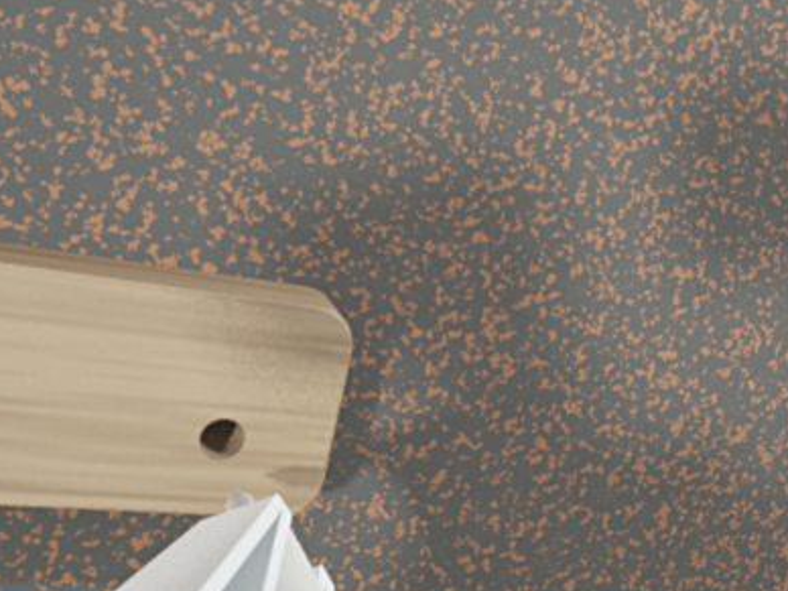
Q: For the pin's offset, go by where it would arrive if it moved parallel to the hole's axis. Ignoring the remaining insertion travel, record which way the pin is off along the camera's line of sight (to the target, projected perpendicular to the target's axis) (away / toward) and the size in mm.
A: Away, 4.6 mm
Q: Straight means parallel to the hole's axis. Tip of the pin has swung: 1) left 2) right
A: 1
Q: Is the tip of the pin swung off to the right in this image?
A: No.
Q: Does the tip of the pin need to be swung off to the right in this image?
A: Yes.
